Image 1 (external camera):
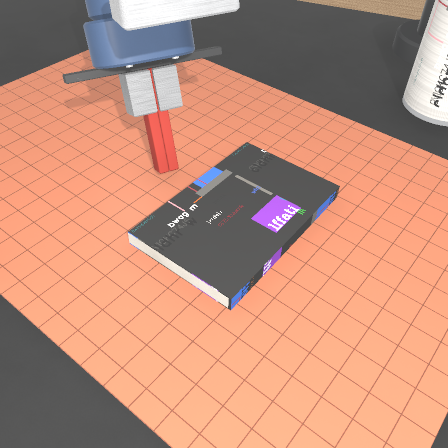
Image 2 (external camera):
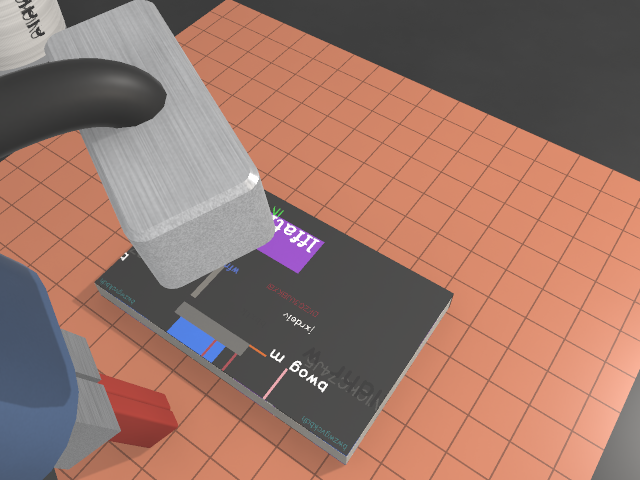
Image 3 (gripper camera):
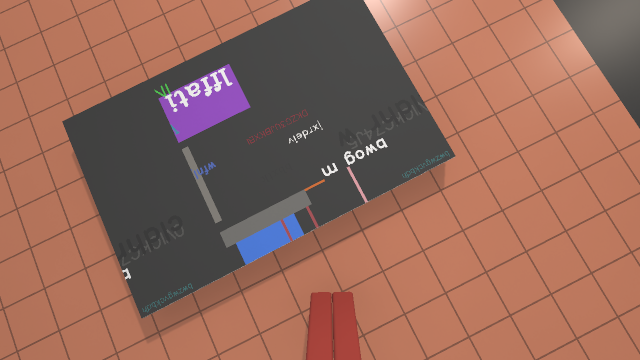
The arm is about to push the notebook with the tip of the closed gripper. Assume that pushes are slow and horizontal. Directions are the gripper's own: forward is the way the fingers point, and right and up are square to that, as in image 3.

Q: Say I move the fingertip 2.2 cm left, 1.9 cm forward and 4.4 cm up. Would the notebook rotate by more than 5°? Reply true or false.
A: false

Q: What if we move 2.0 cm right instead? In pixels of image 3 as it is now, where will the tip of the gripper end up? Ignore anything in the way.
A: (382, 307)
